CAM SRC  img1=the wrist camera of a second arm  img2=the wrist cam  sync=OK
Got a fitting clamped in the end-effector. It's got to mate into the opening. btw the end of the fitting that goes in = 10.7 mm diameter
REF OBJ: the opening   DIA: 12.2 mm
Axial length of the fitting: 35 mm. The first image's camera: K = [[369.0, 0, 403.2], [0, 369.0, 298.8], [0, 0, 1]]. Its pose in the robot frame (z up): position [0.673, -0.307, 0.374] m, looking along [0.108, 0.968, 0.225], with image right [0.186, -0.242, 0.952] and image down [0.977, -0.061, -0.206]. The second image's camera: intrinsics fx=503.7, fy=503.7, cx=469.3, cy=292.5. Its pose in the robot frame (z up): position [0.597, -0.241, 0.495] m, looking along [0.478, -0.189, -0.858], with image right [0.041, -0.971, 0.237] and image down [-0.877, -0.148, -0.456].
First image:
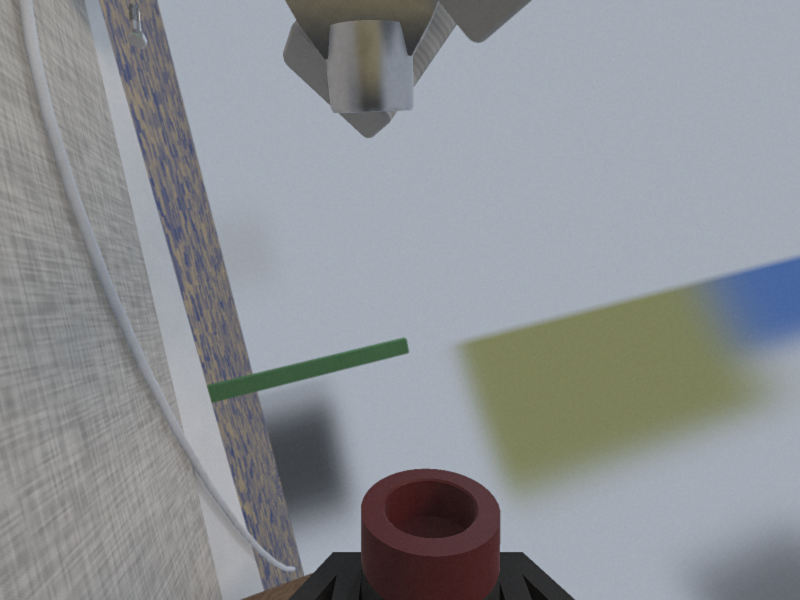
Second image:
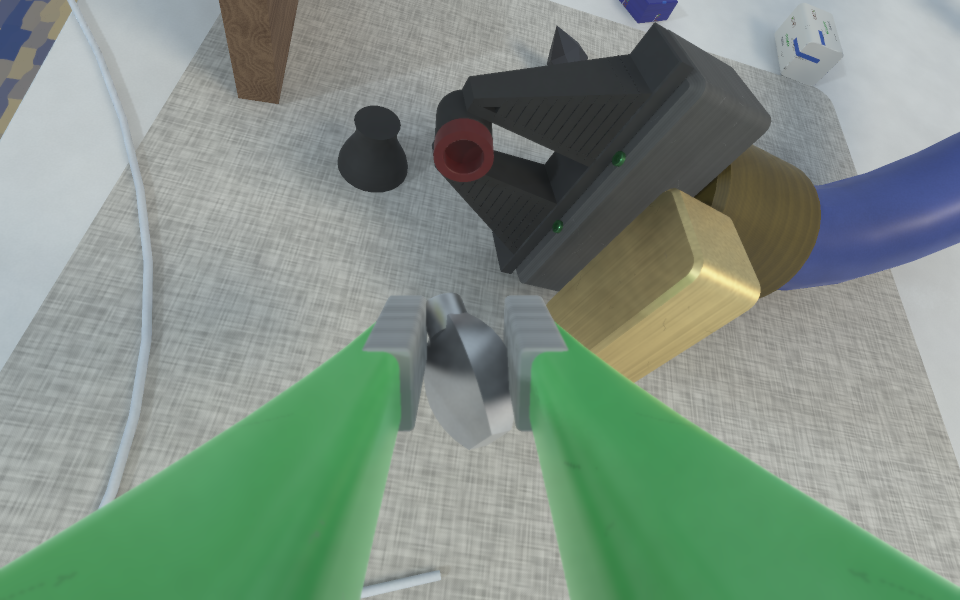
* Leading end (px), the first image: (372, 111)
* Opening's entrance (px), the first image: (429, 504)
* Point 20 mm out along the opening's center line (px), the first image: (430, 356)
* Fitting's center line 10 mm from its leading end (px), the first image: (366, 17)
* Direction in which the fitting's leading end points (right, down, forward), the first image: [0.04, 0.89, 0.45]
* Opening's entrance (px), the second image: (463, 157)
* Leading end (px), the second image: (440, 303)
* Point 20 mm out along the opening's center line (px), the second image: (463, 201)
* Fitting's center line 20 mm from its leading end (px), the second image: (467, 378)
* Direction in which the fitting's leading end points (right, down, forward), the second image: [-0.33, -0.85, 0.42]
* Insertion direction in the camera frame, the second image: [0.00, -0.77, 0.63]
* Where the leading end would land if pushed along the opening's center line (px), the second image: (445, 172)
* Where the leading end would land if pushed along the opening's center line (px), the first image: (374, 494)
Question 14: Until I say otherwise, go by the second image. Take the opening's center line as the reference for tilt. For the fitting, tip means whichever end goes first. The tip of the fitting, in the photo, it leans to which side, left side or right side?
left
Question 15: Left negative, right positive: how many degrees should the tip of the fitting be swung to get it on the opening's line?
20°
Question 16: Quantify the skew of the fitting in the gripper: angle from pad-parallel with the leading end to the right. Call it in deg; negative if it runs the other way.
-19
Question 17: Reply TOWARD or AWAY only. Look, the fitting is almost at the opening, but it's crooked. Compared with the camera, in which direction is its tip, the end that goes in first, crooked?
TOWARD
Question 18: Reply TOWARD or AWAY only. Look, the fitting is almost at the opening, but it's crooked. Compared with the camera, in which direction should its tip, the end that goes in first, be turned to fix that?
AWAY
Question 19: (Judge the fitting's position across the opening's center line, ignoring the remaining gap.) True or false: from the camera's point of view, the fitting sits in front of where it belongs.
False
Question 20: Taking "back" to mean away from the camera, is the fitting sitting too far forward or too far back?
too far back
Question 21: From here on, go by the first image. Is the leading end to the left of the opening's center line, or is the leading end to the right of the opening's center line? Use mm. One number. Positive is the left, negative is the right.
+7.5
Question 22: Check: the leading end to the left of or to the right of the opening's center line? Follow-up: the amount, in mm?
7.5 mm left
